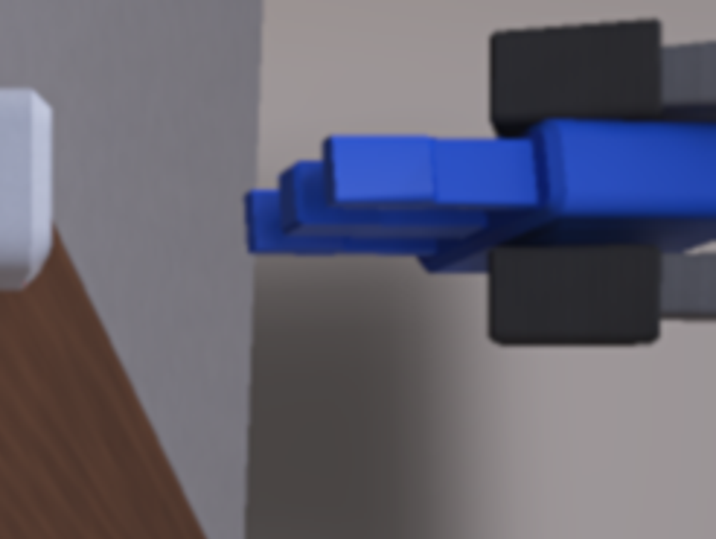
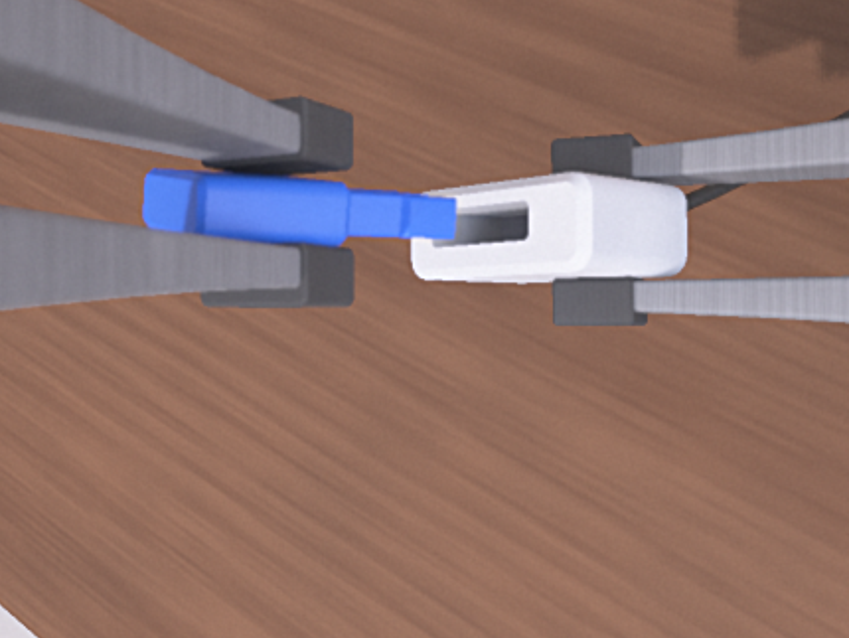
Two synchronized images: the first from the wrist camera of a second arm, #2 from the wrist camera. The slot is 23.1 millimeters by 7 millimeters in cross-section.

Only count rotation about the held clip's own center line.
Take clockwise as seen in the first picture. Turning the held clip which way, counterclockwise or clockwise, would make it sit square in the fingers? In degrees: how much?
10° clockwise
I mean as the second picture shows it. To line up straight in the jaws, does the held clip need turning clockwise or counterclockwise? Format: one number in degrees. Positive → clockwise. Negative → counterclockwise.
-10
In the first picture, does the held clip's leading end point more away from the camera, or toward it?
Toward
